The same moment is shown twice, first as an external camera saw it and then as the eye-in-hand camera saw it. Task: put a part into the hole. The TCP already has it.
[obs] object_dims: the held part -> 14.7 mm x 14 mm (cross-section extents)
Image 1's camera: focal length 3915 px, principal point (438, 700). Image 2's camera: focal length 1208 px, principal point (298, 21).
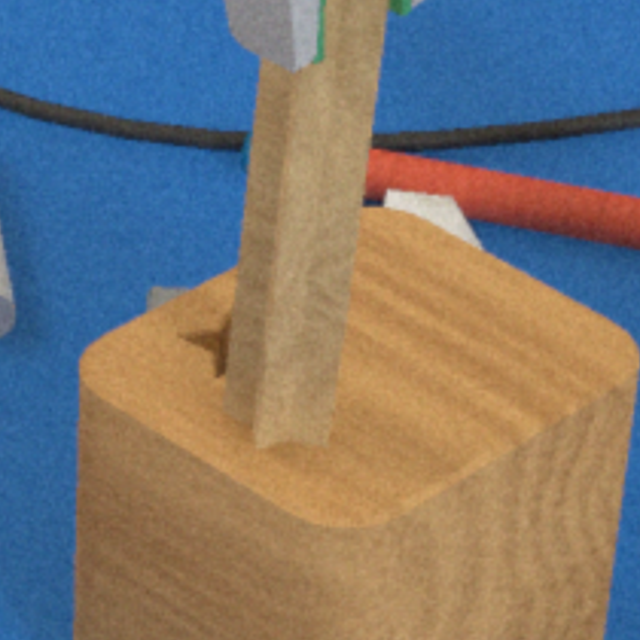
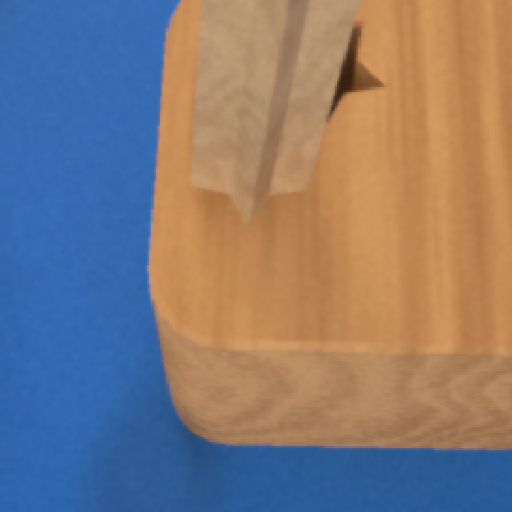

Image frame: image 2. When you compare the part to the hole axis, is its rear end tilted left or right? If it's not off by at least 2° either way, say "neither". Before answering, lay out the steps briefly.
Leading end at (249, 169)
30 mm back along its center line: (267, 59)
If it were straight, that would be at (252, 54)
The difference has a component of 15.7 px right
At about 9.45 px/mm, that's 15.7 / 9.45 = 1.7 mm
Its rear end leans asin(1.7 / 30) = 3° that way, so its leading end points left
=> Right

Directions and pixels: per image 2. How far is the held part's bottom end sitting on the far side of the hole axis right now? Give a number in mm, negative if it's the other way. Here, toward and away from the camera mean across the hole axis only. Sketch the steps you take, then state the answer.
Image 2: leading end at (249, 169), hole at (325, 66)
Image 1: leading end at (282, 420), hole at (246, 343)
Let g be the gap along the axis, d the offset away from image 2's camera, and s the offset to the right in image 2
s ≈ -8.7 mm
In image 2 it looks -14.3 mm out along the axis: 0.48 g + 0.87 d + 0.05 s = -14.3
In image 1 it looks -9.4 mm out along the axis: 0.83 g + 0.4 d + 0.39 s = -9.4
Solving: g = 0.6 mm, d = -16.3 mm
=> -16.3

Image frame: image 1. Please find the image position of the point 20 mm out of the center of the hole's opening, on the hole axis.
(253, 212)

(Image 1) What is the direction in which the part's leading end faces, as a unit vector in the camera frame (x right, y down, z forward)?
[-0.13, 0.79, 0.60]

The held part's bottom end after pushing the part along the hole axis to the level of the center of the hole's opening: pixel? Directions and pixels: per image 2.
(249, 171)

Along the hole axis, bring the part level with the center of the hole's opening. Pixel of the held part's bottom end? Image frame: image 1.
(282, 424)
